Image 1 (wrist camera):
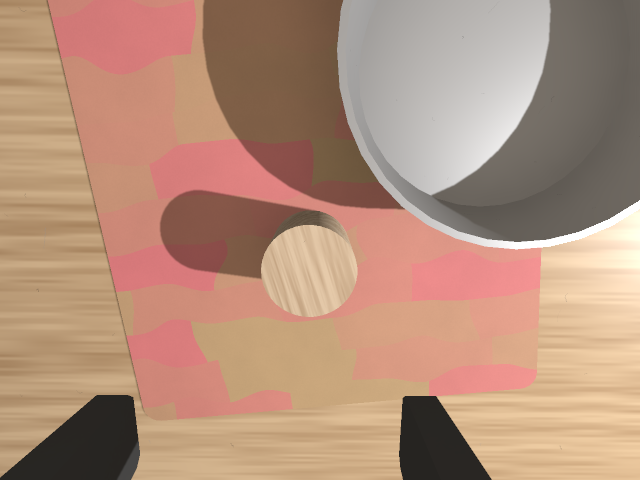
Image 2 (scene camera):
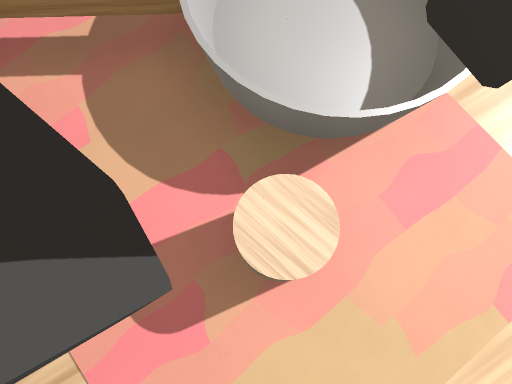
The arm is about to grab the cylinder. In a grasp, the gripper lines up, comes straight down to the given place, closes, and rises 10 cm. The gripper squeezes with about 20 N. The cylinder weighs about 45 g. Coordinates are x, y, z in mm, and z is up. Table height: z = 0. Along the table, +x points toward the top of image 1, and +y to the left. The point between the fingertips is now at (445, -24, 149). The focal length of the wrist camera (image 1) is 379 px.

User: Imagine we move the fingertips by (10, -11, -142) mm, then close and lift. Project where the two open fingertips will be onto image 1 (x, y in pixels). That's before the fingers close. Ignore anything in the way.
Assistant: (269, 235) and (367, 235)

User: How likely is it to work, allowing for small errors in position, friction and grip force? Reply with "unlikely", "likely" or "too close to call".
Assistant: too close to call
